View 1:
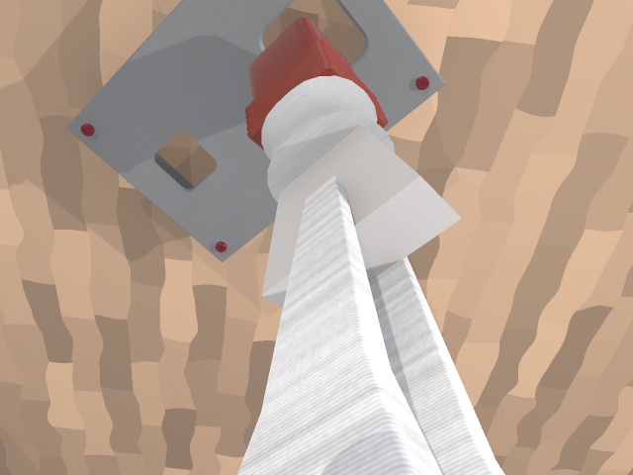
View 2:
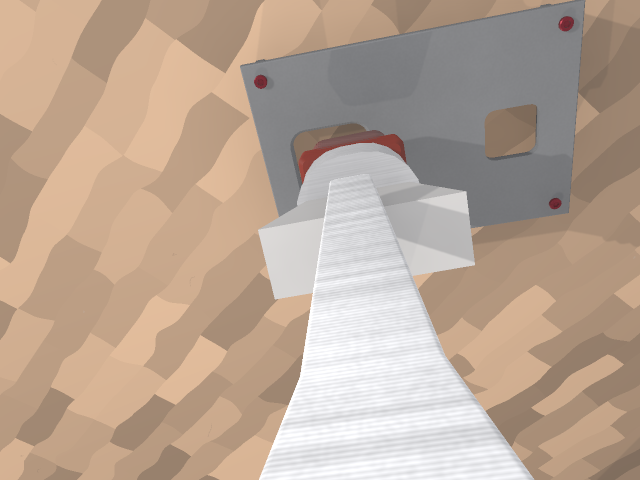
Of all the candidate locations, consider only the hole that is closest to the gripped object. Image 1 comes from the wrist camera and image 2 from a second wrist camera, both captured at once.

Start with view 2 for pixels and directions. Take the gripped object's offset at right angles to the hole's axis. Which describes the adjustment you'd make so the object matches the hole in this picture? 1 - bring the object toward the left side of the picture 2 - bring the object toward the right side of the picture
1
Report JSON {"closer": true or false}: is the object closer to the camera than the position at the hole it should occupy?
{"closer": true}
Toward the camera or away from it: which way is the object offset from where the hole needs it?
Toward
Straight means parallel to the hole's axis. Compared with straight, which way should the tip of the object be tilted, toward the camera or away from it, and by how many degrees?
Toward the camera, 15°
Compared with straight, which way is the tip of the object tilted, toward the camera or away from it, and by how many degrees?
Away from the camera, 15°
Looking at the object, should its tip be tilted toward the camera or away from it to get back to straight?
toward
